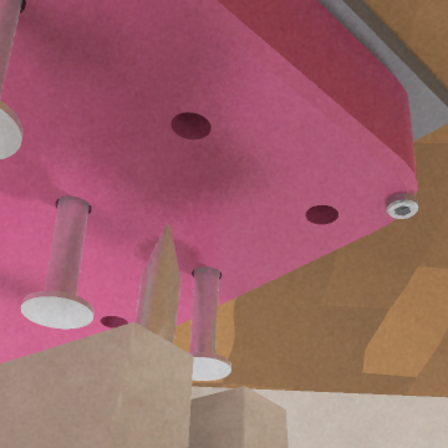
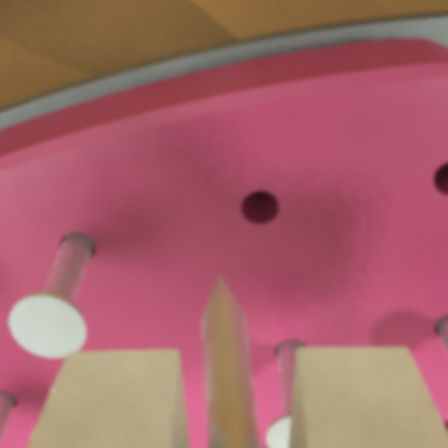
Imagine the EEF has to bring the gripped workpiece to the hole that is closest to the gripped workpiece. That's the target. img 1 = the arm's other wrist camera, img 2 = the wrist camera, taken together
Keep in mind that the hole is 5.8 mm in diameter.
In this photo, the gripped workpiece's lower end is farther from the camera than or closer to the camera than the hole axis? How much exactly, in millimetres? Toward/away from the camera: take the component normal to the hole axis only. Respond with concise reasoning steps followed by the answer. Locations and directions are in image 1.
Image 1: tip at [167, 226], hole at [191, 126]
Image 2: tip at [219, 277], hole at [260, 207]
Let g be the gap along the axis, d the offset away from image 1's camera, and s the offset to the right in image 1
s ≈ -2.1 mm
In image 1 it looks 12.5 mm out along the axis: 0.75 g + 0.66 d + 0.01 s = 12.5
In image 2 it looks -5.5 mm across the axis (right is positive): 0.69 d + 0.72 s = -5.5
Solving: g = 21.8 mm, d = -5.8 mm
So: 5.8 mm closer
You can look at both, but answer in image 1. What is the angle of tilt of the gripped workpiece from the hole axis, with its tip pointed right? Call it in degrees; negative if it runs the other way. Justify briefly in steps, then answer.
Tip at [167, 226]
10 mm back along its center line: [158, 298]
If it were straight, that would be at [162, 294]
The difference has a component of 3.4 px left
At about 8.51 px/mm, that's 3.4 / 8.51 = 0.4 mm
Its back end leans asin(0.4 / 10) = 2° that way, so its tip points right
So: 2
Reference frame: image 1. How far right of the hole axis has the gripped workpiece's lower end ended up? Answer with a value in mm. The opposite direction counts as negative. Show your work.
Tip at [167, 226], hole at [191, 126]
Gap along the axis ≈ 21.8 mm
Pushed straight in, it lands at [178, 96]
Its miss has a component of 14.9 px left
Scale that way ≈ 7.22 px/mm
Offset = 14.9 / 7.22 = 2.1 mm
So: -2.1
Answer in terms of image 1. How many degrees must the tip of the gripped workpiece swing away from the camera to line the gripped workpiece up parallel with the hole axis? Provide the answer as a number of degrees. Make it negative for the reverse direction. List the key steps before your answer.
If it were straight, the gripped workpiece would be seen about 56° from end-on
It's seen about 63° from end-on
Its back end leans 63 - 56 = 7° farther from the camera, so its tip points closer to the camera
So: 7
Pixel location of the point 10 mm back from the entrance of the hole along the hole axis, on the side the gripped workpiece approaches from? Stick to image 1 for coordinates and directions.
[187, 181]
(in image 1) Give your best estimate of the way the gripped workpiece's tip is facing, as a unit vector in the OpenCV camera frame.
[0.03, -0.94, 0.35]
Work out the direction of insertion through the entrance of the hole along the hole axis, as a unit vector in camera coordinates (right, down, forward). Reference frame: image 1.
[-0.04, -0.89, 0.45]
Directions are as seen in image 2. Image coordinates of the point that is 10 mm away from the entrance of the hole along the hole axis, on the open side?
[263, 241]
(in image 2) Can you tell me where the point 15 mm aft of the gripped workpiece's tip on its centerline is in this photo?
[228, 376]
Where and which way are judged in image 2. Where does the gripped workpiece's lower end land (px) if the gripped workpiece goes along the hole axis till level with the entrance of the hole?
[221, 195]
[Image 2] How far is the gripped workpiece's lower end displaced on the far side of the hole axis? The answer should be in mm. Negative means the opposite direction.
-2.3
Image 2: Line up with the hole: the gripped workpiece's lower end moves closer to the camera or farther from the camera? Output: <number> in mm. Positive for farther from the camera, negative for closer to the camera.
2.3
